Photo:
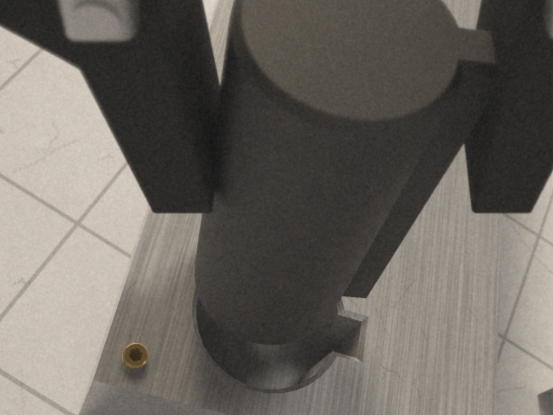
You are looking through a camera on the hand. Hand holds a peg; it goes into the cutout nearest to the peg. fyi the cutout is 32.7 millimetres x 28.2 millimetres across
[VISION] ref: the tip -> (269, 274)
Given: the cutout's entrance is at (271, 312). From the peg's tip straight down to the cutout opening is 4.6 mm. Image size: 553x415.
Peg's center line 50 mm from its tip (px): (318, 129)
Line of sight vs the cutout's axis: 25 degrees
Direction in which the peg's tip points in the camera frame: [-0.21, 0.54, 0.81]
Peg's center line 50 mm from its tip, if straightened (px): (370, 144)
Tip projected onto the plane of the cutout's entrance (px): (262, 282)

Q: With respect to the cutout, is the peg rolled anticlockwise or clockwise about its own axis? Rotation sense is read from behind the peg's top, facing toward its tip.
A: Anticlockwise

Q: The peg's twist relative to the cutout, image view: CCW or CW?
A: CCW

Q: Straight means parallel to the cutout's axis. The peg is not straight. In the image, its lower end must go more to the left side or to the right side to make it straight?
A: left

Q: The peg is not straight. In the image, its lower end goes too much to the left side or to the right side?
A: right

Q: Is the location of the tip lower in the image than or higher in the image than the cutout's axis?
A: Higher

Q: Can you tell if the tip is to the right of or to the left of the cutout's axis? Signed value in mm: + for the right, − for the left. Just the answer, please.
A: -2.0

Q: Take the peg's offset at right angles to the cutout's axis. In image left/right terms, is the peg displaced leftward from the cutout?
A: Yes

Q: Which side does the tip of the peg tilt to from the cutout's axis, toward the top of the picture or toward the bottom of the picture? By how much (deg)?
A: Down, 1 degree
